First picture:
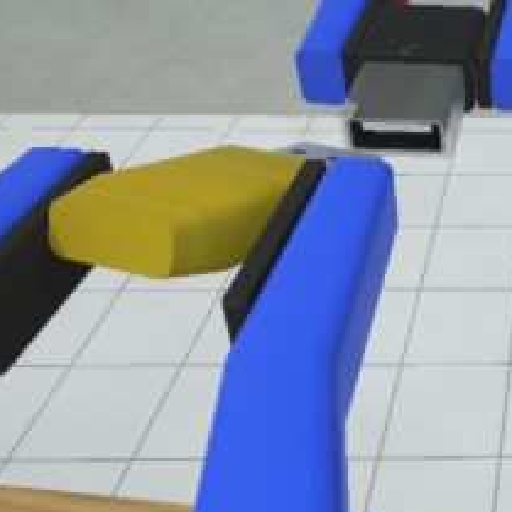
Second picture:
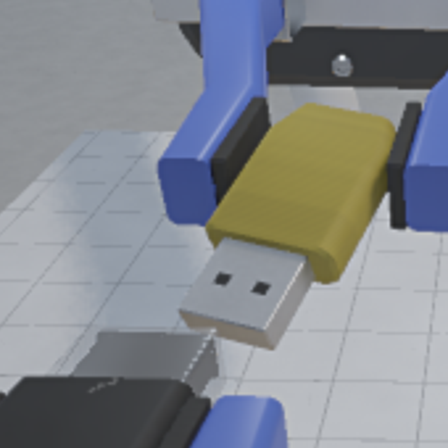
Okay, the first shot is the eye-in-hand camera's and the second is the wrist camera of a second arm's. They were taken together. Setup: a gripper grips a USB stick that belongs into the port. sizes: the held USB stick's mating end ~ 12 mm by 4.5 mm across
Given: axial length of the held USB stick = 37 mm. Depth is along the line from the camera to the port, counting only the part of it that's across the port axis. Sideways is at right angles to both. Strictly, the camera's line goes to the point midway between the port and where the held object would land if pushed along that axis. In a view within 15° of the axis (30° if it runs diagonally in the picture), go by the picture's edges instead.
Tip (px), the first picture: (341, 164)
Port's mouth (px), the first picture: (396, 136)
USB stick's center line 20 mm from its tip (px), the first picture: (237, 197)
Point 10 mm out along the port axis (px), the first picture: (378, 182)
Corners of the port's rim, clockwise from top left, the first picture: (349, 120), (439, 123), (441, 151), (353, 148)
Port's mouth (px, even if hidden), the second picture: (158, 355)
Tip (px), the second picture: (225, 331)
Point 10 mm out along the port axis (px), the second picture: (186, 314)
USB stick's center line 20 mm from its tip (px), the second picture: (297, 211)
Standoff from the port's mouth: 6 mm
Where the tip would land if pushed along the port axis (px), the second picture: (209, 357)
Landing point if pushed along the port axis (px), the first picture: (354, 135)
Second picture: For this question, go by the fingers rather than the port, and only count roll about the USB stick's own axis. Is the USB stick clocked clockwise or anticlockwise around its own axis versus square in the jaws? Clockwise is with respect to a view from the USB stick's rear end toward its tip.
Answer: Clockwise
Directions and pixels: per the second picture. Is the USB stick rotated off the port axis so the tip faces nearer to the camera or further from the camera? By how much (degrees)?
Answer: 31.6° further
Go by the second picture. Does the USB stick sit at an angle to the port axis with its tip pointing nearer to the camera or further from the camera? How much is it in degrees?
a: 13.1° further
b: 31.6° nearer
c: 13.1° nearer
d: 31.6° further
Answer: d
